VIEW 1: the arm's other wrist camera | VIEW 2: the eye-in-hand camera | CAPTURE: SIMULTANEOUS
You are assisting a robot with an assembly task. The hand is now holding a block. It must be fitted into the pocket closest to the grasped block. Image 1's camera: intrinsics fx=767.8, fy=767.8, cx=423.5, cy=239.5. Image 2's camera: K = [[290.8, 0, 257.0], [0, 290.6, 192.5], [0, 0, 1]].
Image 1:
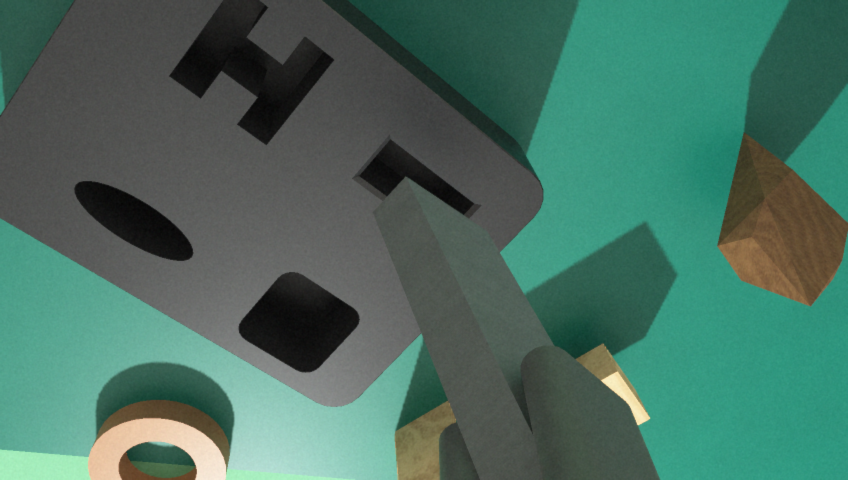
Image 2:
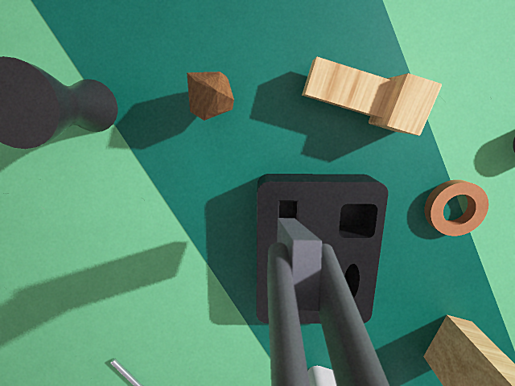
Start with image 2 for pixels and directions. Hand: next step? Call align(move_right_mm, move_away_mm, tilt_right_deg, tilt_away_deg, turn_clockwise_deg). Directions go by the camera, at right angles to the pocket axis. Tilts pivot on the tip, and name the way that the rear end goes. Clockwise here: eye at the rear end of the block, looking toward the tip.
align(4.5, -1.1, -4, 14, -1)
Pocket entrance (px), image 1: [418, 192]
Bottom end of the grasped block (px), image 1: [431, 221]
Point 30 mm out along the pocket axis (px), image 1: [428, 245]
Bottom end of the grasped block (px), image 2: [285, 238]
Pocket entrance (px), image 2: [287, 220]
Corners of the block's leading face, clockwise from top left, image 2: [277, 217], [294, 218], [293, 259], [276, 259]
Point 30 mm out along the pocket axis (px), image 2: [292, 237]
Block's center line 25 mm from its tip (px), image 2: [289, 246]
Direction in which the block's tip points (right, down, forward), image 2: [0.00, -0.02, 1.00]
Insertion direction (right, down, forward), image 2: [0.00, -0.28, 0.96]
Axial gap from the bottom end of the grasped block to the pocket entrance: 27 mm
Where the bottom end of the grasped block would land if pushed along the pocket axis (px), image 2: [282, 223]
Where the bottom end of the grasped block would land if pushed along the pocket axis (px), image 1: [421, 176]
